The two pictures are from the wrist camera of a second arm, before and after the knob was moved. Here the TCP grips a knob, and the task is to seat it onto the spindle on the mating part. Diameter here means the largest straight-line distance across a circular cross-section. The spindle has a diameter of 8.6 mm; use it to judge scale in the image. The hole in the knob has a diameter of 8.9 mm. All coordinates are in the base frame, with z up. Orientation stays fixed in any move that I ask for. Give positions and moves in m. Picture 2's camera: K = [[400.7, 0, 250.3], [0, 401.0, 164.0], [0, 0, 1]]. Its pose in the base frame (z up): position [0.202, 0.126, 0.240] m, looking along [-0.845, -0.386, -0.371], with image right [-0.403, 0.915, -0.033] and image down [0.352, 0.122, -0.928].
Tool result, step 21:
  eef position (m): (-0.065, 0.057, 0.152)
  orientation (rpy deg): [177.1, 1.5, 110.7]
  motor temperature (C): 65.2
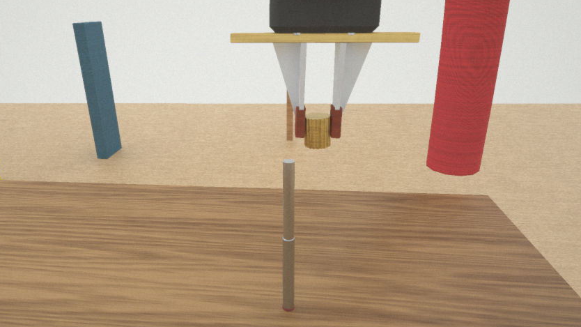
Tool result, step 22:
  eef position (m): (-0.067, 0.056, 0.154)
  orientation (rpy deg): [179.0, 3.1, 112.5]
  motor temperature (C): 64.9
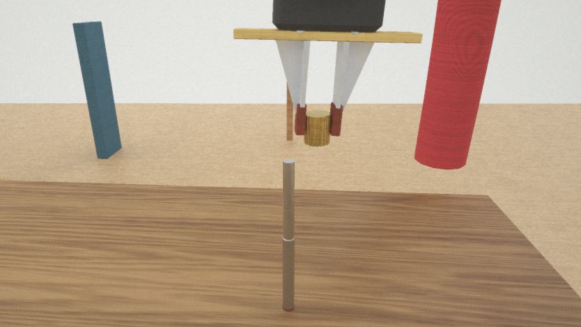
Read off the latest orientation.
[179.0, 3.1, 112.5]
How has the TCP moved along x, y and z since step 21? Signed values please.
(-0.002, -0.001, 0.002)
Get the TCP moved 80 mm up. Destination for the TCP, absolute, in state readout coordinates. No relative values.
(-0.067, 0.056, 0.234)
